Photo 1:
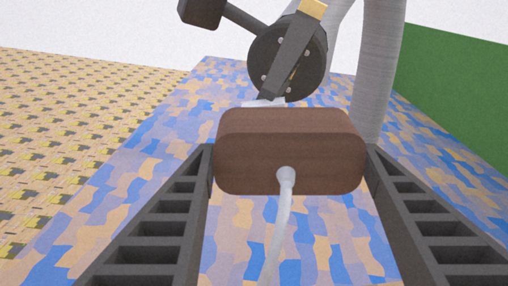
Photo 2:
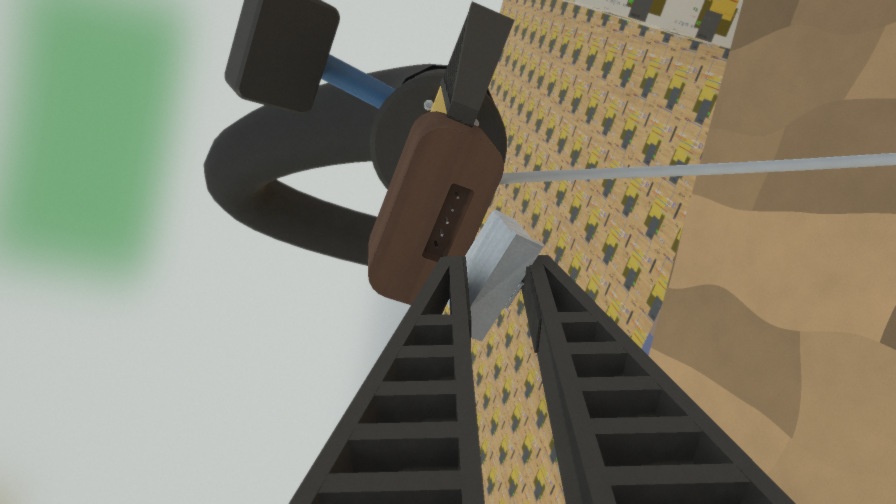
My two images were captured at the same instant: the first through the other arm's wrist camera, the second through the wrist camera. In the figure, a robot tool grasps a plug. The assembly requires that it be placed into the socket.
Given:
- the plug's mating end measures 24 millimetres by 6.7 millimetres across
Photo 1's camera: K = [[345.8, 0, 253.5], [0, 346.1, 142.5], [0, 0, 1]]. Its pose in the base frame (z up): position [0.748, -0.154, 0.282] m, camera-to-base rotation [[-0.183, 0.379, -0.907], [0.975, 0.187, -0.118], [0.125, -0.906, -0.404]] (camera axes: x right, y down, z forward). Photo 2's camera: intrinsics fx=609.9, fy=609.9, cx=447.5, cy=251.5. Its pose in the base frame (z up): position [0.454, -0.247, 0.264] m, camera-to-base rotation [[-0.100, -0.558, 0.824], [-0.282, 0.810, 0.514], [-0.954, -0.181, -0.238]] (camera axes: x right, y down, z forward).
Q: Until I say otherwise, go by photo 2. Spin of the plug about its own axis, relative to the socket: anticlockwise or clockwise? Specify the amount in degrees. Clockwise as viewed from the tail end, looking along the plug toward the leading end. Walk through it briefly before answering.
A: Across its leading end, its midline runs from (453, 297) to (505, 214)
Matched to the socket, that would run from (458, 299) to (499, 211)
So it's rolled about 7° clockwise
So: Clockwise, 7 degrees

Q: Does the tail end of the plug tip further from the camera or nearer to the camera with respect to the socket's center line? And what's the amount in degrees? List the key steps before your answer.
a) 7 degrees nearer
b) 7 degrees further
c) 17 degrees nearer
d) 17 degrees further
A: If it were straight, the plug would be seen about 25° from end-on
It's seen about 32° from end-on
Its tail end leans 32 - 25 = 7° further from the camera, so its leading end points nearer to the camera
So: b

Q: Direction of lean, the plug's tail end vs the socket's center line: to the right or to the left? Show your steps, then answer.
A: Leading end at (478, 256)
10 mm back along its center line: (491, 277)
If it were straight, that would be at (485, 275)
The difference has a component of 4.0 px to the right
At about 4.56 px/mm, that's 4.0 / 4.56 = 0.9 mm
Its tail end leans asin(0.9 / 10) = 5° that way, so its leading end points to the left
So: Right

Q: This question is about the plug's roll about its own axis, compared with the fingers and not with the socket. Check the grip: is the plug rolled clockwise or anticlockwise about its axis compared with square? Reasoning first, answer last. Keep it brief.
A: Across its leading end, its midline runs from (453, 297) to (505, 214)
Square in the fingers, that would run from (477, 300) to (479, 209)
So it's rolled about 31° clockwise
So: Clockwise

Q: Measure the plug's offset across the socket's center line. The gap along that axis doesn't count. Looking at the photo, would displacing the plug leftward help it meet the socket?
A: Yes

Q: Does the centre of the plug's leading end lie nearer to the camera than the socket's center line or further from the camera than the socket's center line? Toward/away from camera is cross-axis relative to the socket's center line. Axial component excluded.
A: Nearer
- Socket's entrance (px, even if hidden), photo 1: (281, 143)
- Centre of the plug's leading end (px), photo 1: (263, 111)
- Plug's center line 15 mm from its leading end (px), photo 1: (263, 105)
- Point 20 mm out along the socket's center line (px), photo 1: (278, 125)
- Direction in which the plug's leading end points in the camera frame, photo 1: [-0.03, 0.32, -0.95]
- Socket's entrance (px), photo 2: (447, 224)
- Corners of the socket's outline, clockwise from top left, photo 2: (452, 182), (475, 191), (443, 264), (421, 256)
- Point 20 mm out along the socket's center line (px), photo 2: (456, 250)
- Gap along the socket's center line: 39.3 mm
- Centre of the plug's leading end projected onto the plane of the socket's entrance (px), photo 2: (457, 204)
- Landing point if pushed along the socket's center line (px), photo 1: (265, 144)
